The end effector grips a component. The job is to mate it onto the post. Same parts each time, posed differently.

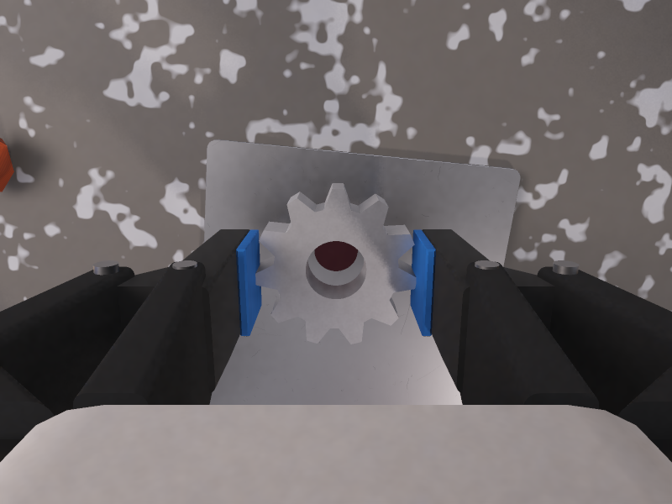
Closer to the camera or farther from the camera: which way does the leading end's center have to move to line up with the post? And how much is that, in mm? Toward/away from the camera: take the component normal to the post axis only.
0.0 mm
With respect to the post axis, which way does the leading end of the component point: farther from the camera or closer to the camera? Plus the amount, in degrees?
0.0 degrees
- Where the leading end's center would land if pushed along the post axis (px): [336, 250]
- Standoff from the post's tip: 9.0 mm

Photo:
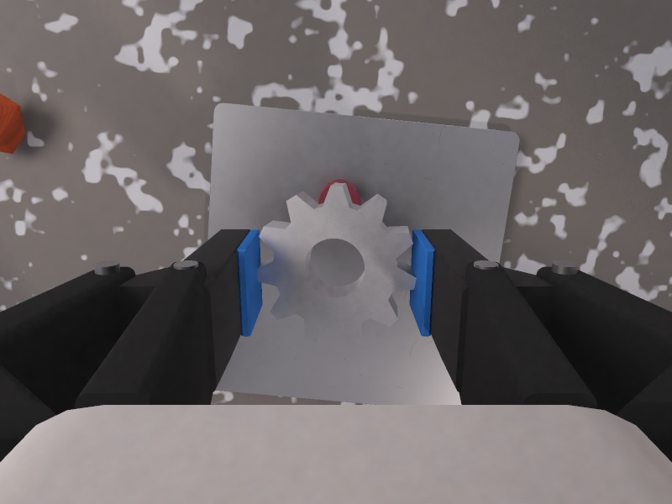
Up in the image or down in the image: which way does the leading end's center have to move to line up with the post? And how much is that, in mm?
13.9 mm up
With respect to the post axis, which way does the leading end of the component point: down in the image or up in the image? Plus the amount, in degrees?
0.2 degrees up
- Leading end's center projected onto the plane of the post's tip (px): [338, 249]
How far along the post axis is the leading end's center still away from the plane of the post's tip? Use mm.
Unclear from nearly end-on: roughly 1 to 18 mm. A look from the side would settle it.

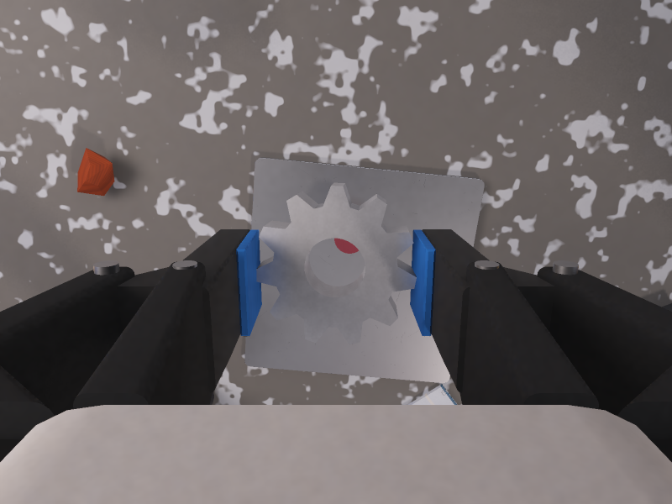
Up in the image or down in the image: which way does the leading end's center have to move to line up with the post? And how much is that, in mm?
12.6 mm down
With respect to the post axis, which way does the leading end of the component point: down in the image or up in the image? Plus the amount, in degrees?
5.1 degrees down
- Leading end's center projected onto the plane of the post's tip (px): [337, 209]
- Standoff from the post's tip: 69.2 mm
